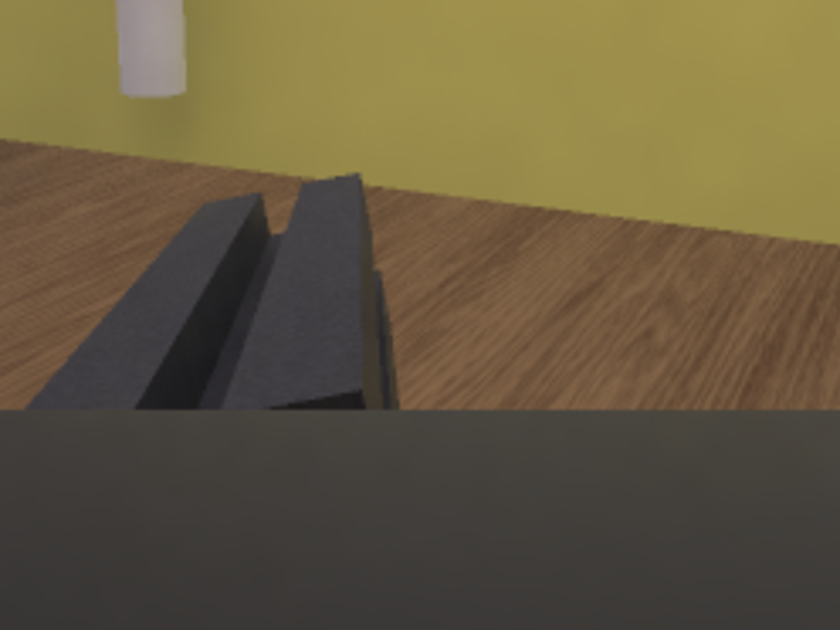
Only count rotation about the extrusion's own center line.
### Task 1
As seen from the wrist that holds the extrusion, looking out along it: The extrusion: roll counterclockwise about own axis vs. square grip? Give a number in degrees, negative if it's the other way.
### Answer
11
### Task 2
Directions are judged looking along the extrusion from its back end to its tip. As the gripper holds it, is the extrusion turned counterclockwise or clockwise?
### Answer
counterclockwise
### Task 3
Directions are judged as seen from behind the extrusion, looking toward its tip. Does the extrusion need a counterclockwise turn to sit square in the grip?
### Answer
no
